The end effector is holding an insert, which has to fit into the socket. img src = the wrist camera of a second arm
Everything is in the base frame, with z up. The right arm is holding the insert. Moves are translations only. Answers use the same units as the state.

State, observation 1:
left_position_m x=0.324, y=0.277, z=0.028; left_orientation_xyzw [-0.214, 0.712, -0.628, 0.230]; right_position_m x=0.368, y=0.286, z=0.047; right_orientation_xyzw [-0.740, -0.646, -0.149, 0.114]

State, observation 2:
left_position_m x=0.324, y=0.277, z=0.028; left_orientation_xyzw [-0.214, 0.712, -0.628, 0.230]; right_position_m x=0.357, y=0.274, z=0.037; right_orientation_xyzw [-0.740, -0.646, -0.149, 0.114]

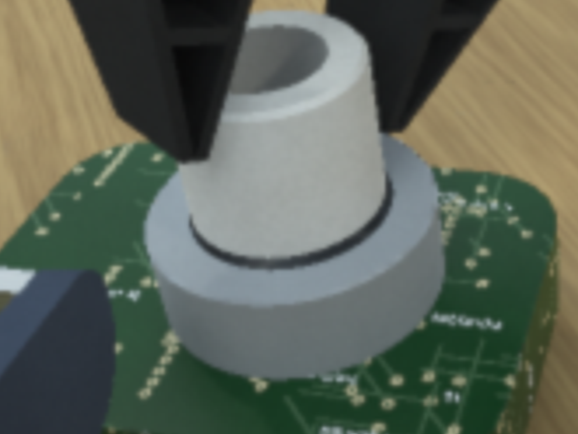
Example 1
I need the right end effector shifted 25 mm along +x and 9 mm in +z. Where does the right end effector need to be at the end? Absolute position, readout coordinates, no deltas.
x=0.382, y=0.274, z=0.046
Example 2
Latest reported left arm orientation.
[-0.214, 0.712, -0.628, 0.230]
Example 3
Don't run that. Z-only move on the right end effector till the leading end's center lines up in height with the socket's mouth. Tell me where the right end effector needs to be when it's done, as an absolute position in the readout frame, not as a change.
x=0.357, y=0.274, z=0.036
